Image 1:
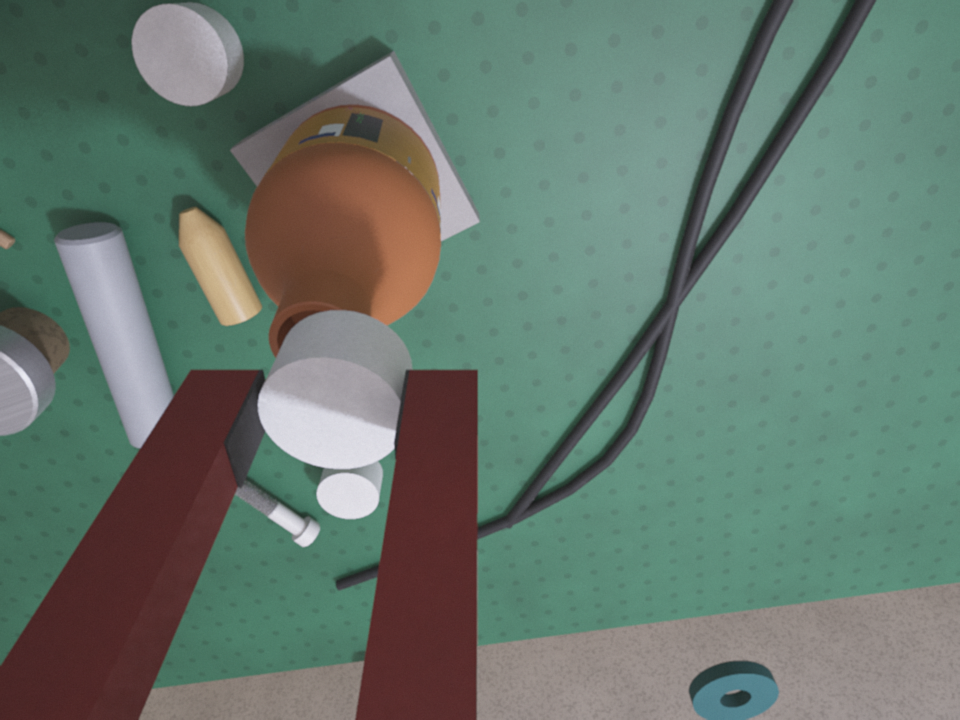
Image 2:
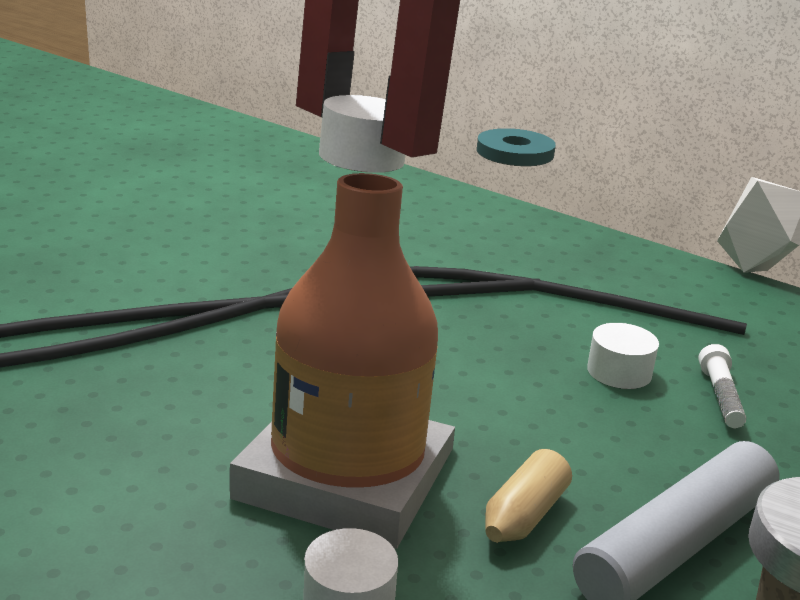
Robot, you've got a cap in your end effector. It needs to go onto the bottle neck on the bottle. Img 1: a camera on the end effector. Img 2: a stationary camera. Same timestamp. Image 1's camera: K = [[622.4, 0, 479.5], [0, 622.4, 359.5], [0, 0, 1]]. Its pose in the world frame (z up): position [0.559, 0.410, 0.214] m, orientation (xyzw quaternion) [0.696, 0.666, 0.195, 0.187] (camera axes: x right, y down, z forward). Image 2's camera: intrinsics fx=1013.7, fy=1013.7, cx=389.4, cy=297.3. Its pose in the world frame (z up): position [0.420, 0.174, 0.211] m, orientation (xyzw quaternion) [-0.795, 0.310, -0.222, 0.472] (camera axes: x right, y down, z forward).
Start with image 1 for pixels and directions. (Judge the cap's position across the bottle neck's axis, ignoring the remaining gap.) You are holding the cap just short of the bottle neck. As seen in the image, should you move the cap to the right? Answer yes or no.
No
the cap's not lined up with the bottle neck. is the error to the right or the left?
to the right
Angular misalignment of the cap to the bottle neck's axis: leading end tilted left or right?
right
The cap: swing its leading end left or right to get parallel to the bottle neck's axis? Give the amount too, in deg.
left, 3°
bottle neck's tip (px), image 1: (317, 344)
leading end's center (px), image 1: (347, 365)
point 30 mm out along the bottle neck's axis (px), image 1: (289, 444)
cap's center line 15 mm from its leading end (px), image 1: (332, 413)
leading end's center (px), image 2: (361, 158)
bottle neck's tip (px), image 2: (370, 182)
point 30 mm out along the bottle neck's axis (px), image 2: (378, 82)
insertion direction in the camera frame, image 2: [-0.09, 0.92, 0.39]
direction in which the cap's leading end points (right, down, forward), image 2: [-0.13, 0.90, 0.43]
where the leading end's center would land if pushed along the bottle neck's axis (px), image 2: (360, 175)
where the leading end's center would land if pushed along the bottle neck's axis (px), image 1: (350, 350)
